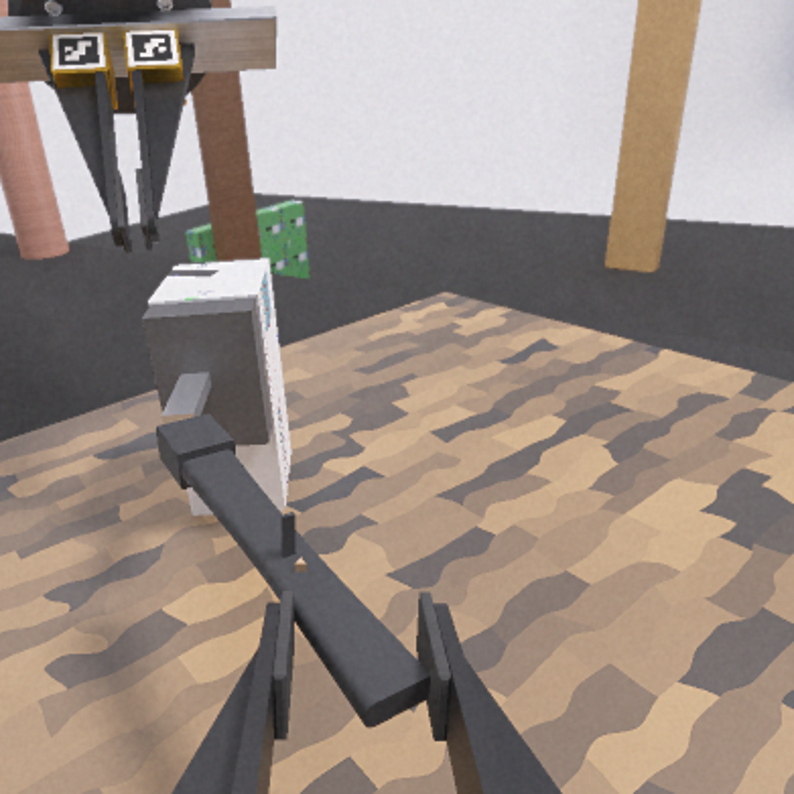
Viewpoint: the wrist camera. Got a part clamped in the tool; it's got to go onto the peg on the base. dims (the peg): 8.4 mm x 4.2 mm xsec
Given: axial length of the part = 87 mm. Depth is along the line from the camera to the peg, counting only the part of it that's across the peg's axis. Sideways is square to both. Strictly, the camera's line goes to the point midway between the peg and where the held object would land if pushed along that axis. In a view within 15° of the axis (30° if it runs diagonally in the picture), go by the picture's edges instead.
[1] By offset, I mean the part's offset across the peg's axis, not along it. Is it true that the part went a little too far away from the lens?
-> No
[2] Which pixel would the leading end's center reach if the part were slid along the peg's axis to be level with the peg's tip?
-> (197, 403)
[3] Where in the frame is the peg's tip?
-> (178, 421)
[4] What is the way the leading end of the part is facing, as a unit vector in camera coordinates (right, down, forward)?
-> [-0.50, -0.45, 0.74]
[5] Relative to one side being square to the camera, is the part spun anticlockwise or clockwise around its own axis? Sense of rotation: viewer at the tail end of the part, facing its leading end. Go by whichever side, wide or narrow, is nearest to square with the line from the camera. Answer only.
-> Clockwise
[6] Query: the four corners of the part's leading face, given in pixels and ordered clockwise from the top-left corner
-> (154, 425), (209, 412), (212, 445), (159, 459)
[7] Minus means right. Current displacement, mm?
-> -2.6 mm
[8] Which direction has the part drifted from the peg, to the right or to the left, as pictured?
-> It has drifted to the right.
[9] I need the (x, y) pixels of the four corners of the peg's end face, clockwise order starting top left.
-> (161, 415), (193, 413), (196, 427), (164, 429)
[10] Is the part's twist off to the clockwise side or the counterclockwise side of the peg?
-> clockwise
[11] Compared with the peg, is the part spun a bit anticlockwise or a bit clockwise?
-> clockwise
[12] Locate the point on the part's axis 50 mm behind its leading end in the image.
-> (281, 555)
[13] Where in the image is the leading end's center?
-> (184, 436)
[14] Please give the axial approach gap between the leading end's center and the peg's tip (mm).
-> 17.7 mm
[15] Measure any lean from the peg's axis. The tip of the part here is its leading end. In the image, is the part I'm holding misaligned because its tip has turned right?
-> No
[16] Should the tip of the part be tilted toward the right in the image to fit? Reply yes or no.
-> yes
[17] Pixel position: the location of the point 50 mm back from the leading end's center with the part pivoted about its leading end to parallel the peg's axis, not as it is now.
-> (131, 575)
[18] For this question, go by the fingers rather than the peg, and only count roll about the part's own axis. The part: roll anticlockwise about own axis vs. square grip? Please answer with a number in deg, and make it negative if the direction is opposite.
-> -0.3
